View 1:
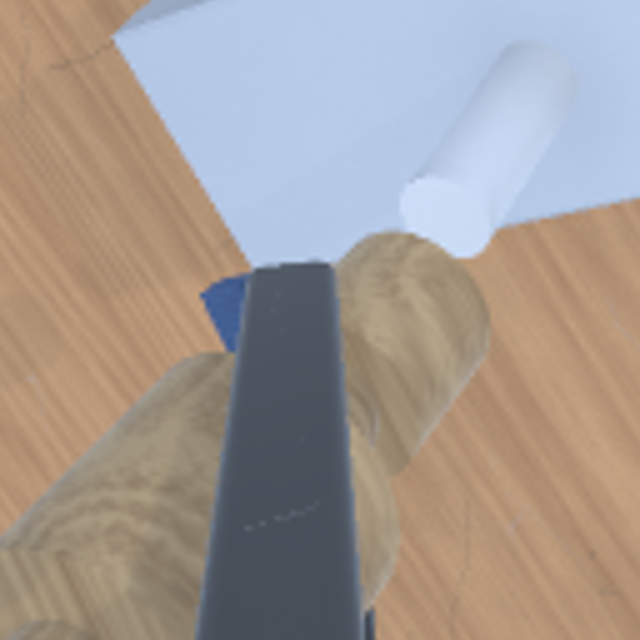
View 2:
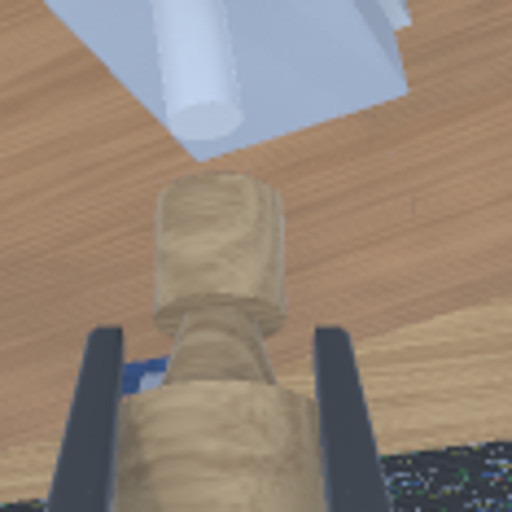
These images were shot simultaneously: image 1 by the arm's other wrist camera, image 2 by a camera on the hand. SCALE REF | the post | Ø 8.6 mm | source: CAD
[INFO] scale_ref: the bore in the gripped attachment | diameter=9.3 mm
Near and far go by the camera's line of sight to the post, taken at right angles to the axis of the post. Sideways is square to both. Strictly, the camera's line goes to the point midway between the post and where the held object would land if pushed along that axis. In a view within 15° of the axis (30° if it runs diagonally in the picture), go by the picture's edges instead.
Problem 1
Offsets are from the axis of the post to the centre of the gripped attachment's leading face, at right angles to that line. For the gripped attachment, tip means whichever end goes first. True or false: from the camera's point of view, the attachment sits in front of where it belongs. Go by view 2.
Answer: True
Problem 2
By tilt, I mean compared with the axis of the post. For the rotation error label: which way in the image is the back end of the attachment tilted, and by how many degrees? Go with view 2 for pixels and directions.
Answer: Left, 8°
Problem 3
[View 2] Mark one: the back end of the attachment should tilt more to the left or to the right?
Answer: right
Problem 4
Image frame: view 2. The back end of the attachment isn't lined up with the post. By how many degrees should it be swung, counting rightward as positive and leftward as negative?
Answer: +8°
